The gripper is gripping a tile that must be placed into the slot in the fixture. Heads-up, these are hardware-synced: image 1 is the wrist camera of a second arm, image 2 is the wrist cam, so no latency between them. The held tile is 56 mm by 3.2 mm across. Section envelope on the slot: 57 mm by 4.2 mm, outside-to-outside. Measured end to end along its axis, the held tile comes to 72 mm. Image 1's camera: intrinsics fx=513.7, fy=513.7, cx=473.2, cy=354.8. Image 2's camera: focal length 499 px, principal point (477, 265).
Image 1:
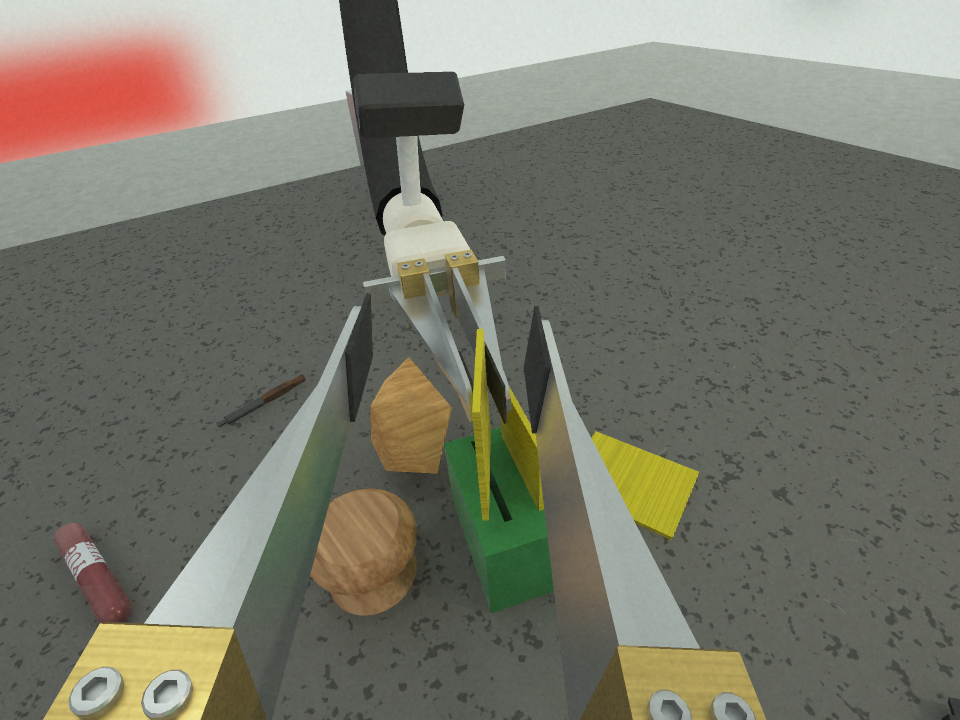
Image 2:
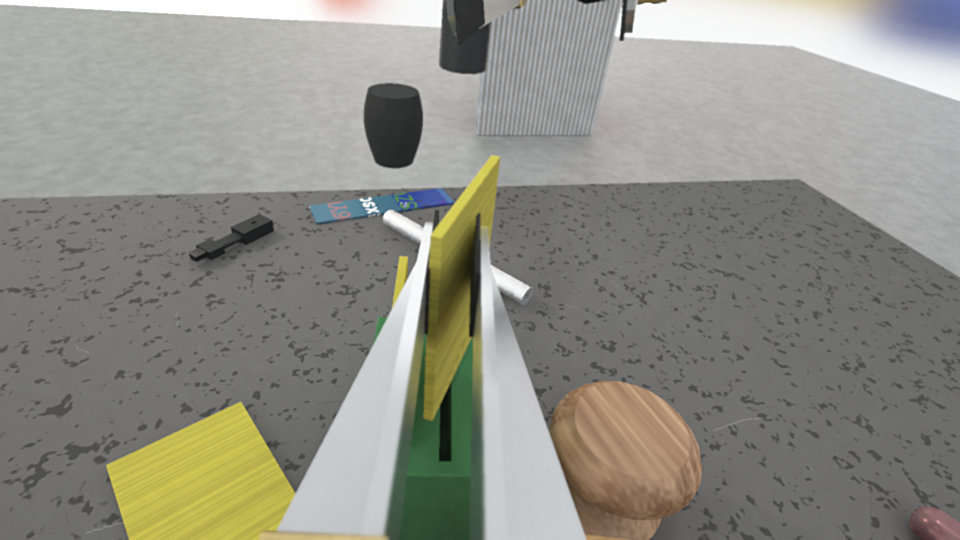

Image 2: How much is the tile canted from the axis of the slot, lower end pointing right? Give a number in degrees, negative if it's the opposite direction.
0
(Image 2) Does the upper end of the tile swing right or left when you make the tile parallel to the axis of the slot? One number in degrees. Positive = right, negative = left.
0
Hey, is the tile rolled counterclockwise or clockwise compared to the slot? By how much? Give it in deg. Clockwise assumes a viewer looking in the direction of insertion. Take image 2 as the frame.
Clockwise, 20°
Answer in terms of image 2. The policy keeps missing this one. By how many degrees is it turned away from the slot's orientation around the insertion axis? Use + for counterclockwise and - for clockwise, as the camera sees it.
-20°
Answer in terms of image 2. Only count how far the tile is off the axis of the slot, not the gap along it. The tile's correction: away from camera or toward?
Toward the camera.
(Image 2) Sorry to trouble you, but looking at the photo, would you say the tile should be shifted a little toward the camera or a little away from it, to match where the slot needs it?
toward
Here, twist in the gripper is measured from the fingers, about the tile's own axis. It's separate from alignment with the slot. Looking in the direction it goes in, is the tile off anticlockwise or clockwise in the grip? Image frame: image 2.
clockwise
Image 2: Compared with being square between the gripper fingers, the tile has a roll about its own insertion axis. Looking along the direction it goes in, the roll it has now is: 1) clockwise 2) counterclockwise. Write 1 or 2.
1
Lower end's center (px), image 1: (486, 473)
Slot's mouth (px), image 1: (490, 477)
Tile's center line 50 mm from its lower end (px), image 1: (481, 403)
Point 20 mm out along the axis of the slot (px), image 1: (488, 453)
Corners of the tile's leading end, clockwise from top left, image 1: (485, 433), (490, 433), (489, 520), (482, 520)
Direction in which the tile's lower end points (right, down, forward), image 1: [0.07, 0.78, 0.62]
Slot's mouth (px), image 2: (445, 393)
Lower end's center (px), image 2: (455, 362)
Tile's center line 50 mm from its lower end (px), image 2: (465, 253)
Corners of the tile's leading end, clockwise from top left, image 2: (474, 315), (481, 317), (432, 421), (423, 418)
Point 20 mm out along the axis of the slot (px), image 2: (448, 356)
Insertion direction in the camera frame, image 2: [-0.09, 0.81, 0.58]
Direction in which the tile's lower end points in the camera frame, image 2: [-0.09, 0.81, 0.58]
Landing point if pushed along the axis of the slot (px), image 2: (453, 382)
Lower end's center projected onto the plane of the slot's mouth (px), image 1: (488, 487)
